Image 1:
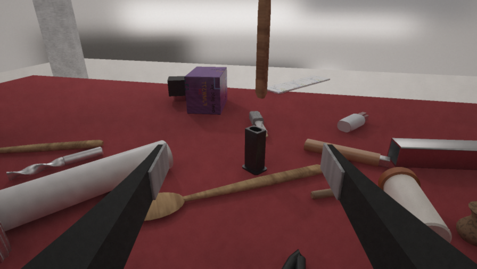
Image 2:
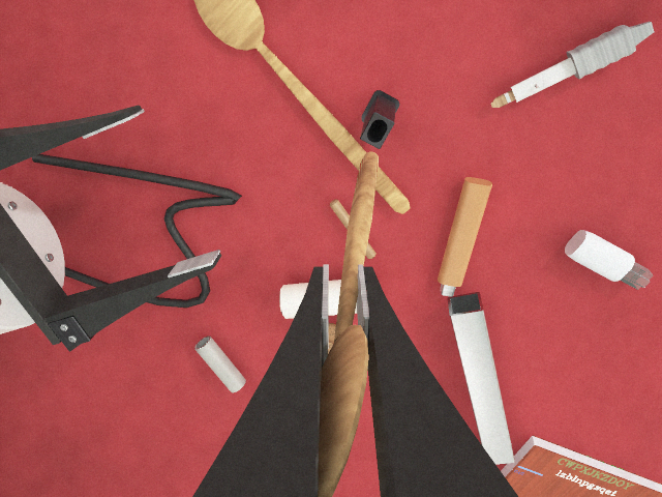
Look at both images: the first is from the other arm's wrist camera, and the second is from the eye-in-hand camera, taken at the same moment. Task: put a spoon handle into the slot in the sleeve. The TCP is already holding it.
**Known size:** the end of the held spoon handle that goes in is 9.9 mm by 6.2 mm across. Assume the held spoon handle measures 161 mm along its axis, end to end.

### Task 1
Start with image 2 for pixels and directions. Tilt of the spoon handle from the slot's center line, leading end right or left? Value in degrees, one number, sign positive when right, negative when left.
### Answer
0
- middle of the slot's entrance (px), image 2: (377, 131)
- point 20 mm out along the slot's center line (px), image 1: (256, 105)
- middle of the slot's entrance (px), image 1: (255, 129)
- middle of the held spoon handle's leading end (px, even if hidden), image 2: (369, 159)
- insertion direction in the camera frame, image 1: [0.00, 0.91, 0.41]
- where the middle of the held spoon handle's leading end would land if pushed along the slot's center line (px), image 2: (372, 139)
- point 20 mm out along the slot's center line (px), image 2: (374, 144)

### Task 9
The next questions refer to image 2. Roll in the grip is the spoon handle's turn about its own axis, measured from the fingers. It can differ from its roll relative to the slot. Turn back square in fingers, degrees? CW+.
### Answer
-25°

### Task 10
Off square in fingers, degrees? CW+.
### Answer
+25°
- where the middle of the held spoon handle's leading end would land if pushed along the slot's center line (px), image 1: (259, 130)
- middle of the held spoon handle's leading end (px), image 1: (260, 97)
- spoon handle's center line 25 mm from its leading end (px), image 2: (366, 181)

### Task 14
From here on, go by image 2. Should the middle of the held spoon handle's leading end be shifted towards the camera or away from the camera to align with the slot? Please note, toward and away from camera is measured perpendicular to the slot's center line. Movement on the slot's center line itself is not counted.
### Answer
towards

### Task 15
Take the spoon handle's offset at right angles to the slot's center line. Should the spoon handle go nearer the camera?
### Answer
Yes
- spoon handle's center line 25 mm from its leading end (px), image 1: (262, 64)
